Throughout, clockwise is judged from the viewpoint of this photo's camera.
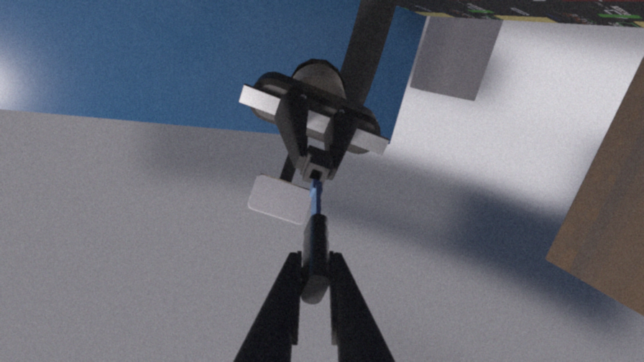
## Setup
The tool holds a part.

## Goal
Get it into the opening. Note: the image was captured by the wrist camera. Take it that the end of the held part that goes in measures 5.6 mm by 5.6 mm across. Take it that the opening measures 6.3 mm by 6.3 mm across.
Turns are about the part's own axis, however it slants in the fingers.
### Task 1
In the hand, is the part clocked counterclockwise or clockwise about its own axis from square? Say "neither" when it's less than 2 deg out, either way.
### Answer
Clockwise
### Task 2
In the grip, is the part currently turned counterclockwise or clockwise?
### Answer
Clockwise
